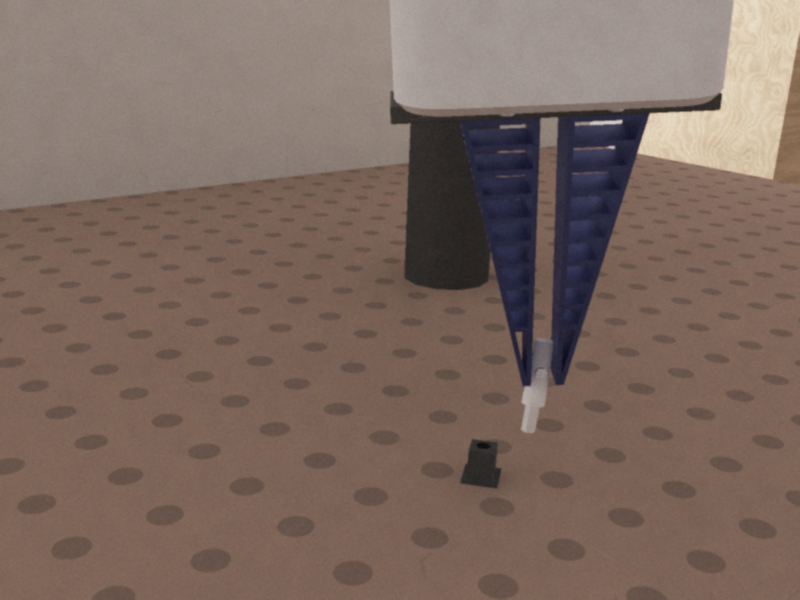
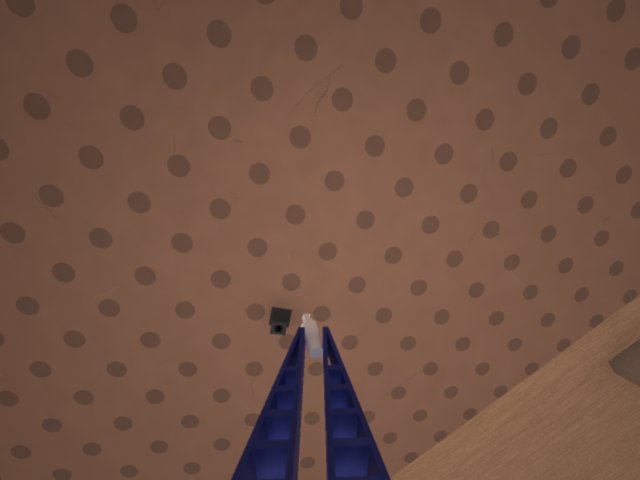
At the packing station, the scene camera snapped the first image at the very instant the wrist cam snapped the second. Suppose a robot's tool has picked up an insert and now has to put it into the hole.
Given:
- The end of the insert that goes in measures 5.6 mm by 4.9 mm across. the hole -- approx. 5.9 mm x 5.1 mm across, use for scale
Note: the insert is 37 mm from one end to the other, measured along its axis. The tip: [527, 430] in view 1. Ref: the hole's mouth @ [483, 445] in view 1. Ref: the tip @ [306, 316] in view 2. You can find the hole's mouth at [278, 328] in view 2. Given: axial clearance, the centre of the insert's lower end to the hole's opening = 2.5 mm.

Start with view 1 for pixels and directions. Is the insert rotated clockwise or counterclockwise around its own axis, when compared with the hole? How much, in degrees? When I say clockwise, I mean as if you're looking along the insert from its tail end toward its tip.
Hard to tell from this view: somewhere between 7 deg counterclockwise and 38 deg counterclockwise. I'd look again from closer, or from another side.
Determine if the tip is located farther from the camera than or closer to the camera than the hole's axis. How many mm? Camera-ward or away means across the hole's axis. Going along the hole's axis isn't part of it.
Farther, 11.6 mm
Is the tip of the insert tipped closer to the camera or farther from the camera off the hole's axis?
Closer
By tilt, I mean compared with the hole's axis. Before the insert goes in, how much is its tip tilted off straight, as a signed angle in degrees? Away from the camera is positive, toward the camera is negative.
-6°
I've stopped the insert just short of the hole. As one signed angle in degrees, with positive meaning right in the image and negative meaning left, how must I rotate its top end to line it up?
-5°
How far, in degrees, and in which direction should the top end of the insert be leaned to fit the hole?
5° to the left
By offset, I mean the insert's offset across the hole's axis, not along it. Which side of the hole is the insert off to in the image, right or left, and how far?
Right, 16.7 mm
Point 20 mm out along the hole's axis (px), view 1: [487, 398]
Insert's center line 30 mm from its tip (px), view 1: [541, 359]
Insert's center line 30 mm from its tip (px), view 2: [314, 343]
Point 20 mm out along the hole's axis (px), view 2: [275, 350]
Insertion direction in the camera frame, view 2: [-0.09, -0.21, 0.97]
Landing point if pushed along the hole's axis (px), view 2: [306, 314]
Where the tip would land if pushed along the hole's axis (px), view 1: [527, 436]
